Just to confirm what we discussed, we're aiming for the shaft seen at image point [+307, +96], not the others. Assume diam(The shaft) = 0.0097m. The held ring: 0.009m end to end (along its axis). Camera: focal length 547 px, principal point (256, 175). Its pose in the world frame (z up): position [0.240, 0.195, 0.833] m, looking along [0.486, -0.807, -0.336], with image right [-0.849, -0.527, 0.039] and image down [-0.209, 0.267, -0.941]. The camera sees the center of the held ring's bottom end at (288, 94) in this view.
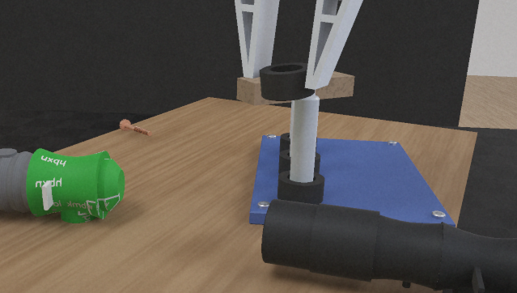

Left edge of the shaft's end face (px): (296, 95)
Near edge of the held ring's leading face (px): (287, 101)
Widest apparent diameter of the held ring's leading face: 53 px
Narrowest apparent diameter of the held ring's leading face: 13 px
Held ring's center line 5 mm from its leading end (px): (287, 80)
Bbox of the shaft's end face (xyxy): [296, 93, 317, 98]
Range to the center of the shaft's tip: 21.9 cm
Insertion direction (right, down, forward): [-0.04, 0.94, 0.34]
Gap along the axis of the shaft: 3.9 mm
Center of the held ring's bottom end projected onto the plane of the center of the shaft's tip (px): (287, 104)
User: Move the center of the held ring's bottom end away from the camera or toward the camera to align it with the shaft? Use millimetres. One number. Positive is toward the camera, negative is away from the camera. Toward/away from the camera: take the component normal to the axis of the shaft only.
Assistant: -18.2
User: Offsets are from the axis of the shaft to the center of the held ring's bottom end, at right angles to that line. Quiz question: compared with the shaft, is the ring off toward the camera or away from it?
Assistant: Toward it
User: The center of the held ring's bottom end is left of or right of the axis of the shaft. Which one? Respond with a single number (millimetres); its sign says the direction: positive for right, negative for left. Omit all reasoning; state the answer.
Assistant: -7.3
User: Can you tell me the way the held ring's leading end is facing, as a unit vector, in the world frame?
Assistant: [-0.08, -0.10, -0.99]
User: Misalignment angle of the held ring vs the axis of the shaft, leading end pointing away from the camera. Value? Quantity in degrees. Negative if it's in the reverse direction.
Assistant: 3
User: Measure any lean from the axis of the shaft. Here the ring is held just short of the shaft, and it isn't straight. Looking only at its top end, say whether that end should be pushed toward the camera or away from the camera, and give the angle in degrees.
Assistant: Away from the camera, 3°
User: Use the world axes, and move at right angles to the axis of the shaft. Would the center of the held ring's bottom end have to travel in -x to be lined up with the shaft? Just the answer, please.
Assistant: No
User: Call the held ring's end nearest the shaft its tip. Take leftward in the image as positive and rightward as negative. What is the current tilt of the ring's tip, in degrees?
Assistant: -7°
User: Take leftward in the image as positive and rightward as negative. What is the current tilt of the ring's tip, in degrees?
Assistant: -7°
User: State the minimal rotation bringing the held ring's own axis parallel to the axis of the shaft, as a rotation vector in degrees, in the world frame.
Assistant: [6, -5, 0]
